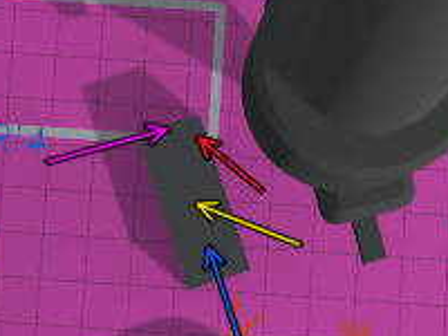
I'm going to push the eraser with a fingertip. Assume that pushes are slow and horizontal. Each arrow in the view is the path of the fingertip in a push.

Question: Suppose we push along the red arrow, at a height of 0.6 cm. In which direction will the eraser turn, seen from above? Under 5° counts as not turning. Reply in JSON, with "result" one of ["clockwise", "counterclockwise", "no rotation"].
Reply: {"result": "counterclockwise"}
